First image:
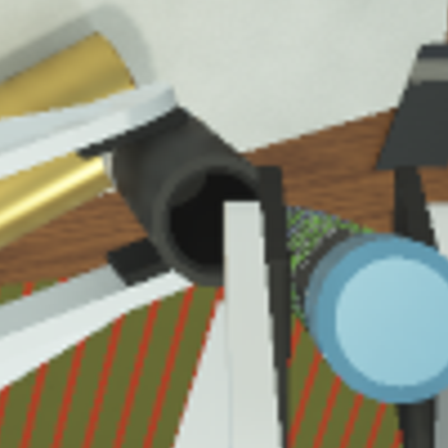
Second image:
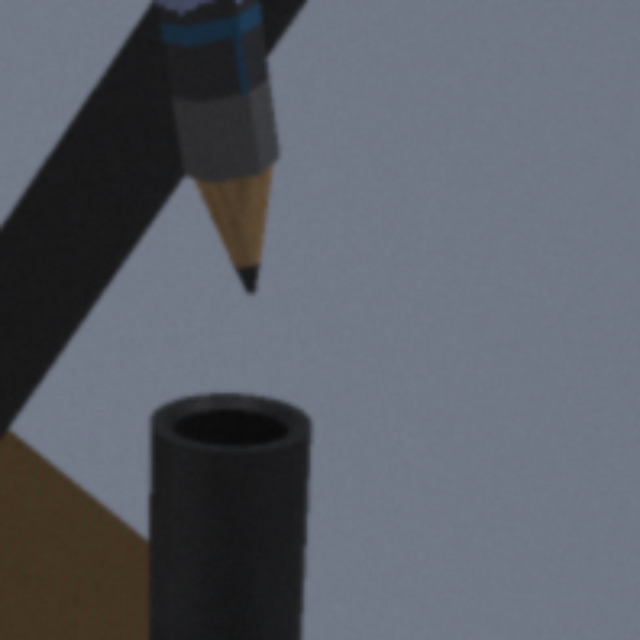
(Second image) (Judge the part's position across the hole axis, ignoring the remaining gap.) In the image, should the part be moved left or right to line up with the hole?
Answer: Left
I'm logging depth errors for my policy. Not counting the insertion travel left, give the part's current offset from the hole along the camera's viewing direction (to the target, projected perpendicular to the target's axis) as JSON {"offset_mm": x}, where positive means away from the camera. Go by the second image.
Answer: {"offset_mm": 5.7}
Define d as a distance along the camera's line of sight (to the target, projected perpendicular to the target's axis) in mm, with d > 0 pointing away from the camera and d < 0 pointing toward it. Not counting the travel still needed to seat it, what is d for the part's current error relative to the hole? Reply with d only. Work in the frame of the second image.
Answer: 5.7
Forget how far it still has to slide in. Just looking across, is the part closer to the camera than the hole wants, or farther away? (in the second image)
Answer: farther away
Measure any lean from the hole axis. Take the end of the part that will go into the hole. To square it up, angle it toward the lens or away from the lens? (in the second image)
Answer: Toward the lens
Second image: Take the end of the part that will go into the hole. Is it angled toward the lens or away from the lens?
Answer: Away from the lens
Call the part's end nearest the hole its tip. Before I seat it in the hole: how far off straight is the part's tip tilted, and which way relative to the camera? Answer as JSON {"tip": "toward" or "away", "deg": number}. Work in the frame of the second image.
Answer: {"tip": "away", "deg": 5}
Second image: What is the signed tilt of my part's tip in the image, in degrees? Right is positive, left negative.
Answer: 10°
